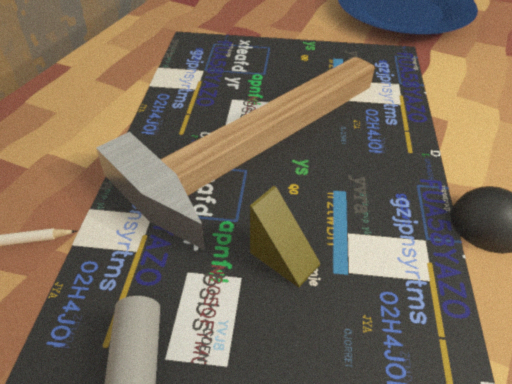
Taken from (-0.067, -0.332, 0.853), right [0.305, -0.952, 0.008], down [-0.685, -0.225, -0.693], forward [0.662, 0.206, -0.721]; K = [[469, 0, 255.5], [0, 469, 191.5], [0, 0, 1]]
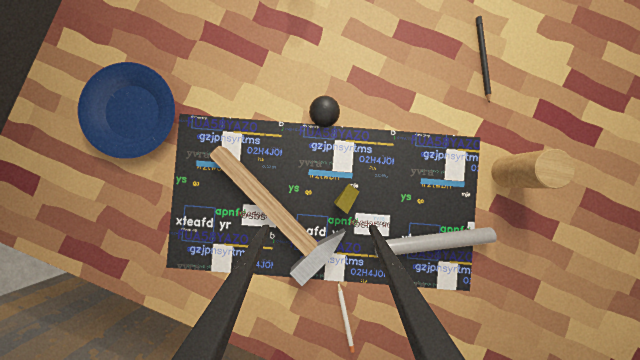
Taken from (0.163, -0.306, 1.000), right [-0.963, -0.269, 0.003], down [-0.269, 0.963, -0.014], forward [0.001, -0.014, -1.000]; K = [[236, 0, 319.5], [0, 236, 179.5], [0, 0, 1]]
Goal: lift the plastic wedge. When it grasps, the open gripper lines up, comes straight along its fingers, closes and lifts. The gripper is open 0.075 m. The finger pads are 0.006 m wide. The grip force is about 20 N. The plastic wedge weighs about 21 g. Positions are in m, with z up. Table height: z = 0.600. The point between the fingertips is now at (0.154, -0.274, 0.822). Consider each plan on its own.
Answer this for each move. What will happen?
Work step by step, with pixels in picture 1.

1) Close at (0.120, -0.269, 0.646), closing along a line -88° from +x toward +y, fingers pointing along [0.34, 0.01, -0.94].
Open fingertips: (190, 182) and (308, 206)
Their height above the table: 0.046 m
Way in: clear.
The fingers overlap it by 0.002 m from their tips.
They meet a corner or a slope.
That's too steep for friction to hold.
Answer: It slips out as the fingers close.

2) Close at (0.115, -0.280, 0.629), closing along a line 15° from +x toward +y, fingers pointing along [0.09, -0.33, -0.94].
Open fingertips: (260, 273) and (264, 180)
Their height above the table: 0.029 m
Way in: clear.
The fingers overlap it by 0.020 m from their tips.
They meet a corner or a slope.
That's too steep for friction to hold.
Answer: It slips out as the fingers close.
